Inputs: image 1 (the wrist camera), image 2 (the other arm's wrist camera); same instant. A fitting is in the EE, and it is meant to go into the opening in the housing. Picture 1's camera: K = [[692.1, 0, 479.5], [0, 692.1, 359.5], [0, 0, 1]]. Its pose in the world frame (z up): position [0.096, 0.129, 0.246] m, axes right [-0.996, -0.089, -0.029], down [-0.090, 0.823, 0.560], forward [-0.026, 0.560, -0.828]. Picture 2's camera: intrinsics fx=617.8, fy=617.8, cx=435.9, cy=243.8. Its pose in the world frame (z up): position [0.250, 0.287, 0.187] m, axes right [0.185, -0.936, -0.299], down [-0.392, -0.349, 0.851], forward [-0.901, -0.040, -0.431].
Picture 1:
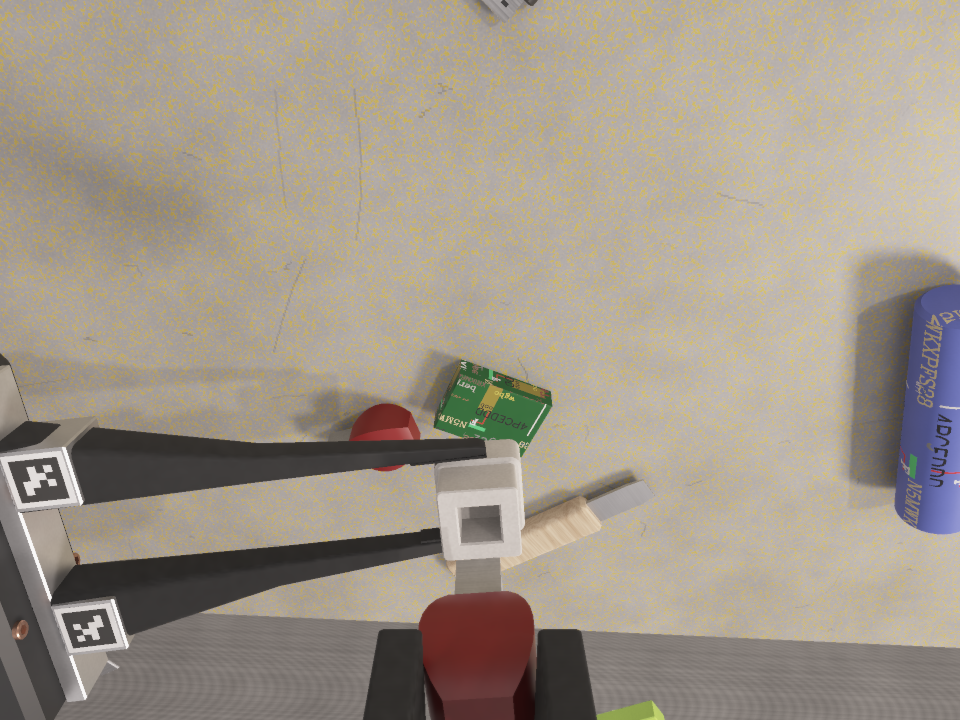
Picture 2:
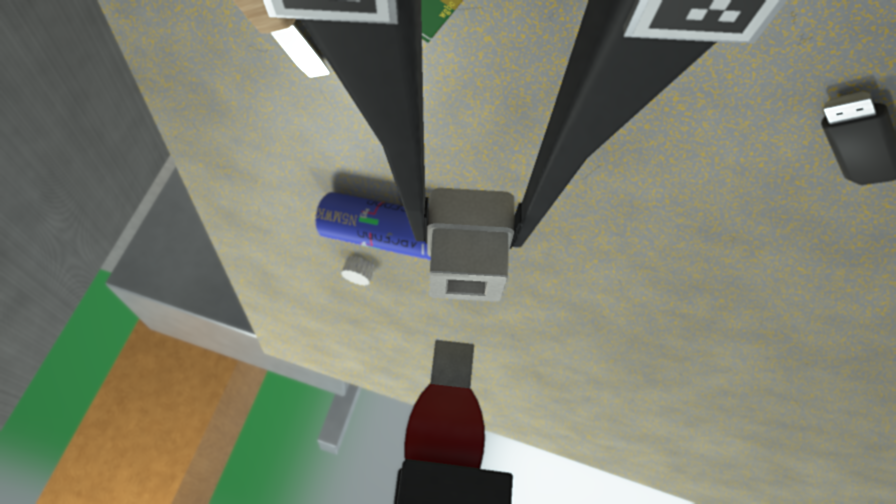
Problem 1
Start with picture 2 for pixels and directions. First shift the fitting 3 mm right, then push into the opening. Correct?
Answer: No. Swing the fitting's back end 3° right, pivoting on its tip. Then make that move, and slide it straight in.

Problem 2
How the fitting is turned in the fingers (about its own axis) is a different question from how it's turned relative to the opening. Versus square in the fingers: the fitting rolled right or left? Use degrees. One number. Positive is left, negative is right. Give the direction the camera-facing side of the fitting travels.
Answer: 5
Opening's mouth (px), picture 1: [479, 525]
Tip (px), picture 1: [479, 575]
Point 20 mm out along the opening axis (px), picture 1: [479, 573]
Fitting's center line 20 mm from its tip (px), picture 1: [479, 638]
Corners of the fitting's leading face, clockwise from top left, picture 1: [457, 560], [498, 557], [501, 590], [461, 592]
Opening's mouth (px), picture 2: [466, 287]
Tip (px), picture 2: [454, 346]
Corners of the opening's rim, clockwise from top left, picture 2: [448, 279], [487, 282], [484, 295], [447, 293]
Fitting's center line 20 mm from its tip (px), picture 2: [446, 421]
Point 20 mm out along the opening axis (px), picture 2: [463, 357]
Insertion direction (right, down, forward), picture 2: [0.06, -0.91, 0.41]
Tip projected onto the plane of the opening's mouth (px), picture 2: [457, 287]
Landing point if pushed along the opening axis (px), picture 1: [480, 534]
